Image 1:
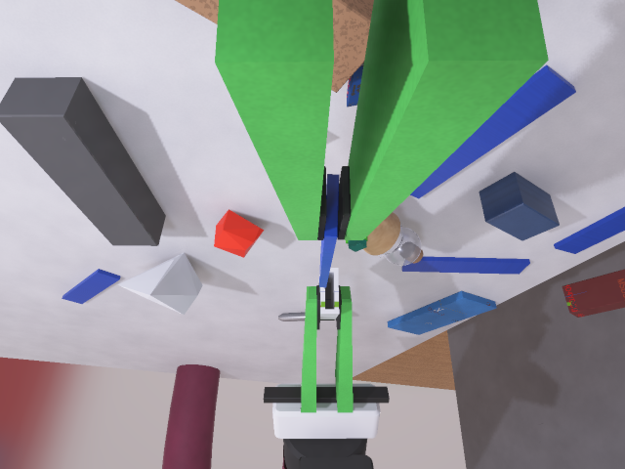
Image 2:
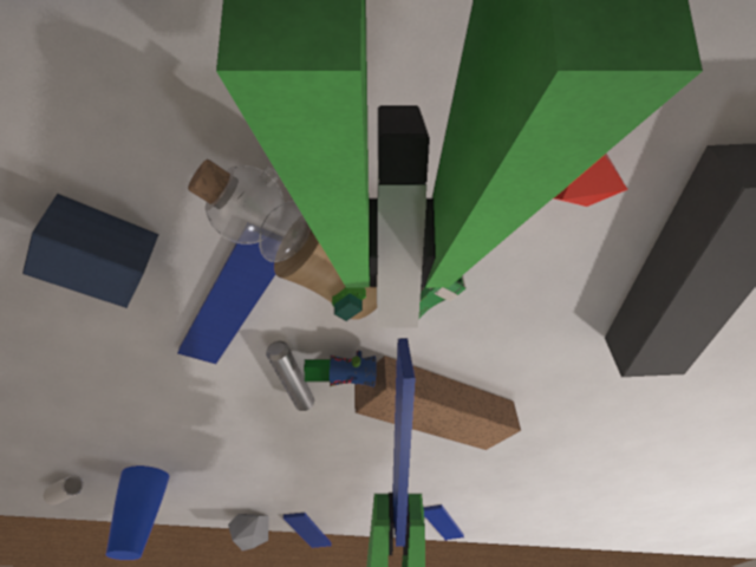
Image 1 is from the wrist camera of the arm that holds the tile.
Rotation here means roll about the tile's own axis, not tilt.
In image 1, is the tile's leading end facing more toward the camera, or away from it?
away
